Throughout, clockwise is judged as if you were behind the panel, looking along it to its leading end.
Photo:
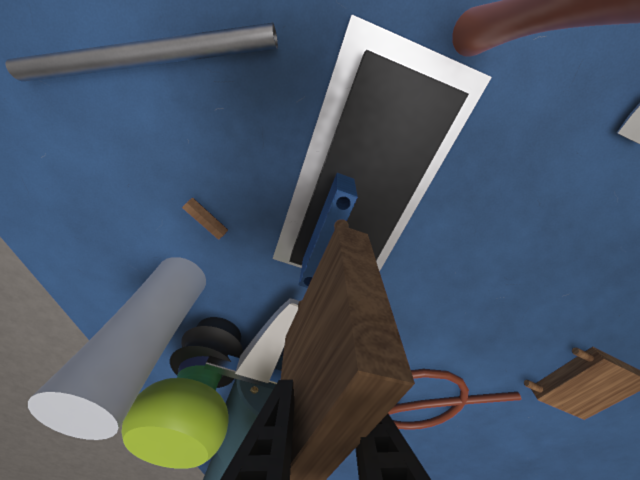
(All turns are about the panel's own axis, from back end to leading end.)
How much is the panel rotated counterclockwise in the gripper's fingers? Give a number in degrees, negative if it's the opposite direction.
-22
